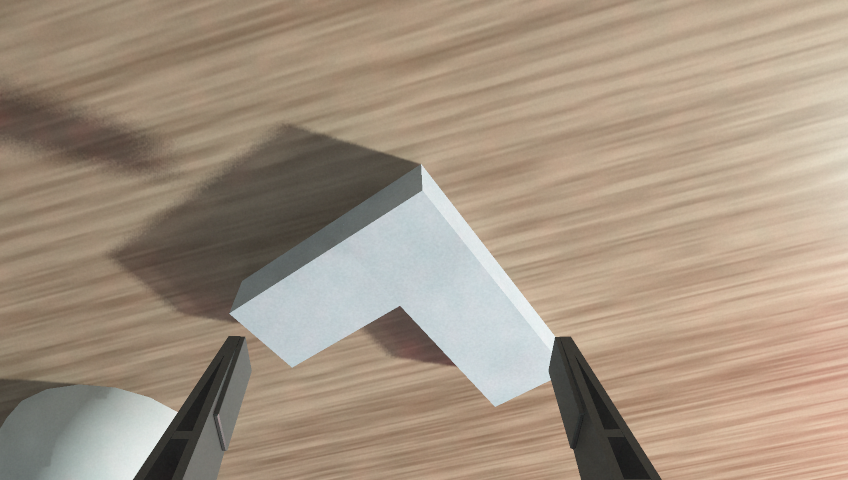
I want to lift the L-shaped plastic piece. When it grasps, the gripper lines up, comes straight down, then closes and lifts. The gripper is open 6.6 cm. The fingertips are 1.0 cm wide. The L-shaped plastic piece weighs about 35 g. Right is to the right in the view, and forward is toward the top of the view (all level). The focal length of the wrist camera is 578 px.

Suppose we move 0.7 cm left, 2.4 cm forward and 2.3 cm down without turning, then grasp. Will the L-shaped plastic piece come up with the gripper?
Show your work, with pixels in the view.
Open fingertips: (225, 203) and (513, 206)
Their height above the table: 1.7 cm
Way in: clear.
Between the pads: nothing. They close 0.3 cm short of it.
Answer: No

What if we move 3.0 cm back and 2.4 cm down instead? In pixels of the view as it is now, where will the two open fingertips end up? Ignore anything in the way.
(286, 371) and (520, 371)

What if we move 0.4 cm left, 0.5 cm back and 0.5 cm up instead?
(226, 387) and (533, 387)
